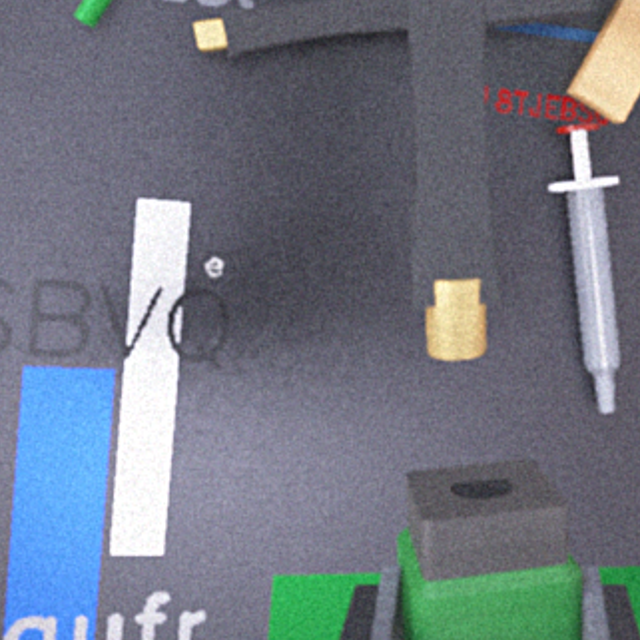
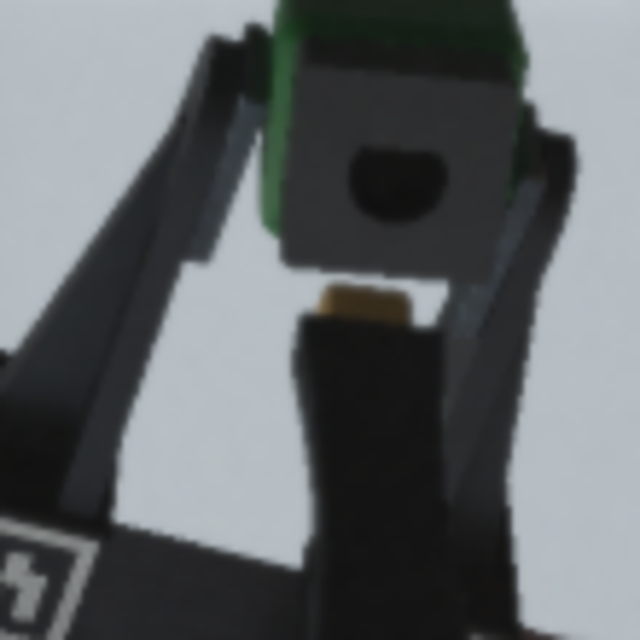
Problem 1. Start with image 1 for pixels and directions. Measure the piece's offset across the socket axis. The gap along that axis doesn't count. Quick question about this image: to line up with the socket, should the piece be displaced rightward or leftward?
It should be displaced rightward.
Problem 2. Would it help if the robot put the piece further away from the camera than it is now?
Yes
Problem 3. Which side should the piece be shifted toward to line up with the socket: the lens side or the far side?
the far side
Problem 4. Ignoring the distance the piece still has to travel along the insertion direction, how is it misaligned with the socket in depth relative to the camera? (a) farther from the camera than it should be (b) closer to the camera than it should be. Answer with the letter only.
b
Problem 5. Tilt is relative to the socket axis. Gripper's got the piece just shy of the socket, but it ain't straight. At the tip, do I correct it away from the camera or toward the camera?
Toward
